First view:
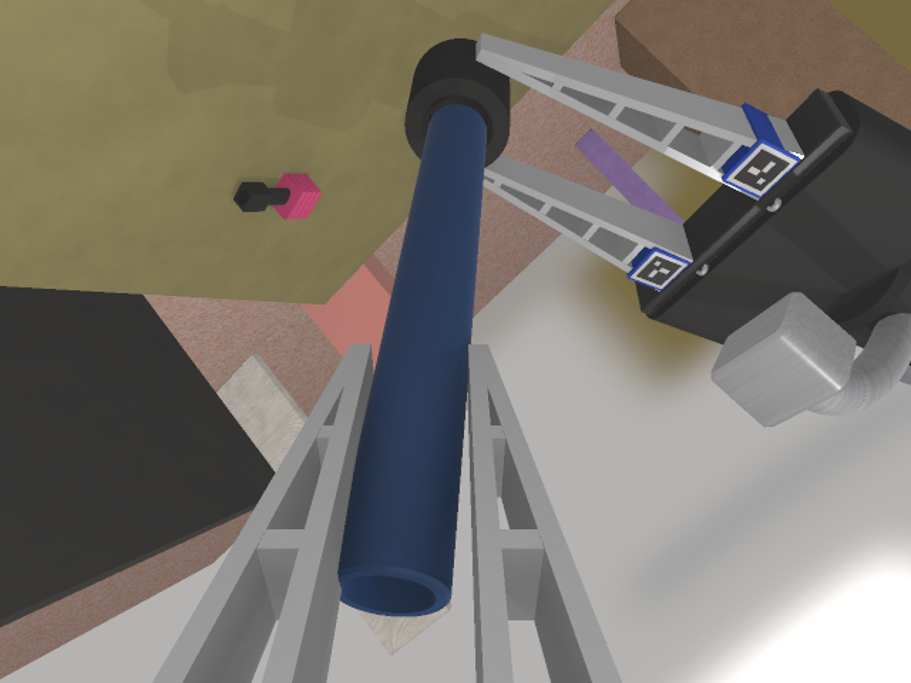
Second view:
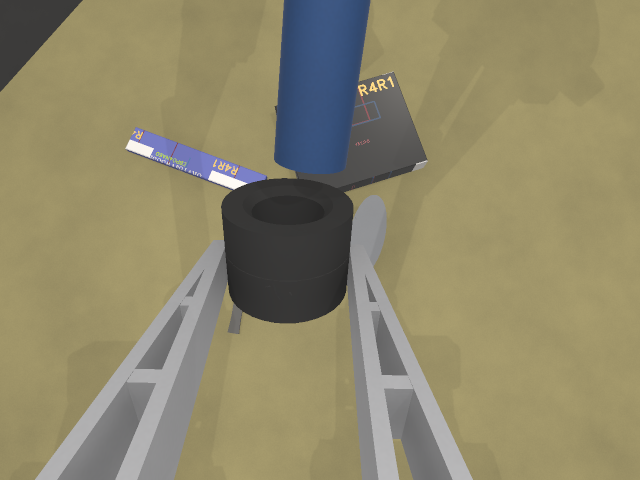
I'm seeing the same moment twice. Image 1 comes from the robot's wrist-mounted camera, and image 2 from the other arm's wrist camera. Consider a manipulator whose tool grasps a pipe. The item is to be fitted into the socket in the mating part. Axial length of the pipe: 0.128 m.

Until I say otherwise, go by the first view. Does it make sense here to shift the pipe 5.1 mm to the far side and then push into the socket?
Not yet. Swing the pipe's back end 5° to the far side, pivoting on its tip. Then make that move, and slide it straight in.

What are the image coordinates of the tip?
(457, 133)

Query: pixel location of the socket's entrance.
(457, 129)

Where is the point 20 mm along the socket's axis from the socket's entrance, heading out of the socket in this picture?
(452, 169)

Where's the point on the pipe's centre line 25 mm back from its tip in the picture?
(450, 181)

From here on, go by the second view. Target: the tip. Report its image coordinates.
(310, 161)

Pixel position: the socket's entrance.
(288, 203)

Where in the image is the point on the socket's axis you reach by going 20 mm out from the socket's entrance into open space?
(288, 118)

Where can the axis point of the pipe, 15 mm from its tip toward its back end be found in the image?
(317, 92)

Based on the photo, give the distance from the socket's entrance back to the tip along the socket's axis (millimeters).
10.1

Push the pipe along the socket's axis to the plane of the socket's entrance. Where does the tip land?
(309, 201)

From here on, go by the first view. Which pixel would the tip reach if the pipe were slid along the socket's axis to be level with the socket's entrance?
(459, 113)
